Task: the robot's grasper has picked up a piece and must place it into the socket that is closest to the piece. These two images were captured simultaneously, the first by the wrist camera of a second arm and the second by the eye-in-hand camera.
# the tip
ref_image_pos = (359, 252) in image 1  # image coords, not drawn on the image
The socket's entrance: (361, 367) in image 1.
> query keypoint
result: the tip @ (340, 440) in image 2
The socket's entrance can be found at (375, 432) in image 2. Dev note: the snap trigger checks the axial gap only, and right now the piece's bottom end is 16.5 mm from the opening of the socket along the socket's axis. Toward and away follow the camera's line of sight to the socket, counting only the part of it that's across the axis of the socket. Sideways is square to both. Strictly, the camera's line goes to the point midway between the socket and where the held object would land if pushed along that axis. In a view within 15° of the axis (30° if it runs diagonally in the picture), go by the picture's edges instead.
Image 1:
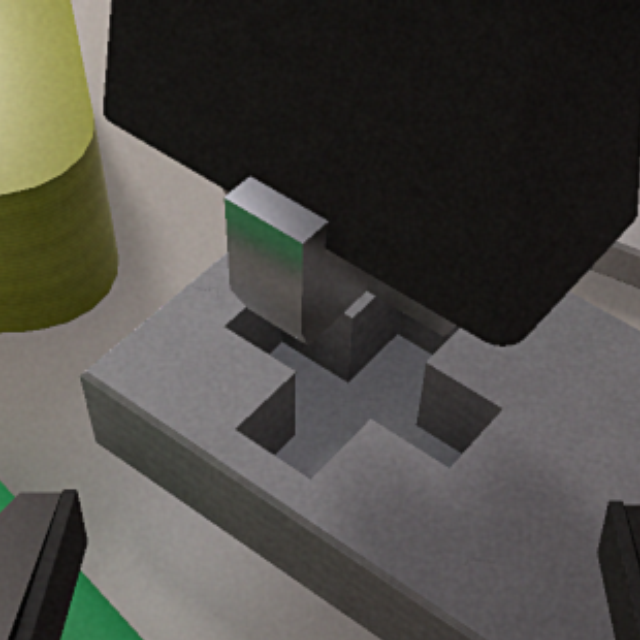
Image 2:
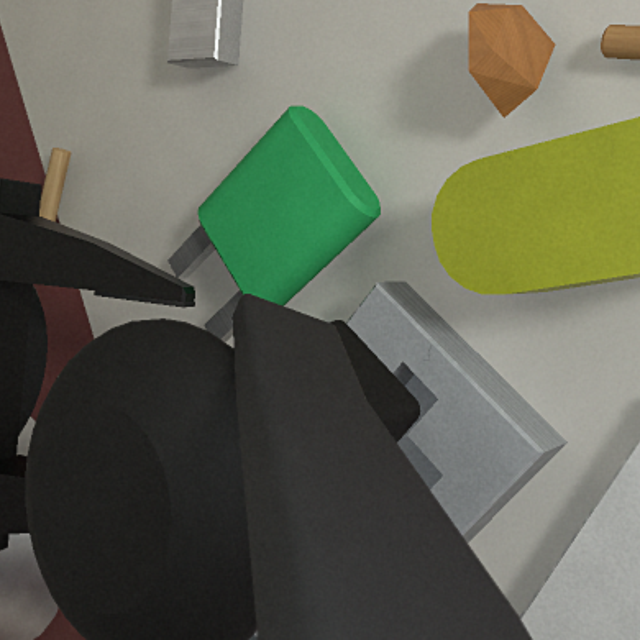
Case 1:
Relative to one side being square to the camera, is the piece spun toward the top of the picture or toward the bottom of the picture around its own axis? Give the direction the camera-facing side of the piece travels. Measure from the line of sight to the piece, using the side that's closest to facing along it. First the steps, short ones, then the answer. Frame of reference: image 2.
Across its tip, its midline runs from (299, 391) to (385, 493)
Square to the camera, that would run from (321, 375) to (360, 508)
So it's rolled about 29° toward the top of the picture
Final answer: Up

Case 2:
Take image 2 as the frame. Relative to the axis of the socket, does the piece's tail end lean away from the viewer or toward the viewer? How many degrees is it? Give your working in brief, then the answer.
If it were straight, the piece would be seen about 35° from end-on
It's seen about 35° from end-on
Its tail end leans 35 - 35 = 0°
Final answer: 0 degrees

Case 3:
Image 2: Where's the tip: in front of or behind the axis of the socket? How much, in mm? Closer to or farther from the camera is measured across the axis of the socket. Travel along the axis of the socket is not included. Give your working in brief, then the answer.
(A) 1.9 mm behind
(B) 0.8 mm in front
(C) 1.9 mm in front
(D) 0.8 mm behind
Image 2: tip at (340, 440), socket at (375, 432)
Image 1: tip at (359, 252), socket at (361, 367)
Let g be the gap along the axis, d the offset away from image 2's camera, and s the offset downward in image 2
s ≈ -0.4 mm
In image 2 it looks 7.3 mm out along the axis: 0.54 g + 0.84 d = 7.3
In image 1 it looks 12.0 mm out along the axis: 0.66 g - 0.66 d + 0.35 s = 12.0
Solving: g = 16.5 mm, d = -1.9 mm
Final answer: C

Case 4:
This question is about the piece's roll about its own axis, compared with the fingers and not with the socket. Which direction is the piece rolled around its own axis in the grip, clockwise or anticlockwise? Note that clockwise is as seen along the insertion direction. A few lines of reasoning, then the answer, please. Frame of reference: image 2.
Across its tip, its midline runs from (299, 391) to (385, 493)
Square in the fingers, that would run from (292, 402) to (393, 482)
So it's rolled about 13° clockwise
Final answer: Clockwise

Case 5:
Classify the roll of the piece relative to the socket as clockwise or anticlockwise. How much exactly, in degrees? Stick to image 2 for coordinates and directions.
0 degrees
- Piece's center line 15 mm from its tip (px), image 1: (367, 133)
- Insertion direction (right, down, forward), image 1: [-0.05, 0.49, 0.87]
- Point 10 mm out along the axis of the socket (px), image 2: (351, 439)
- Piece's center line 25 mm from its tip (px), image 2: (267, 460)
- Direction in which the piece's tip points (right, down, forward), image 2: [0.65, 0.01, 0.76]
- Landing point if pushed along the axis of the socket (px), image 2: (381, 429)
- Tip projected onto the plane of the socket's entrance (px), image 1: (351, 356)
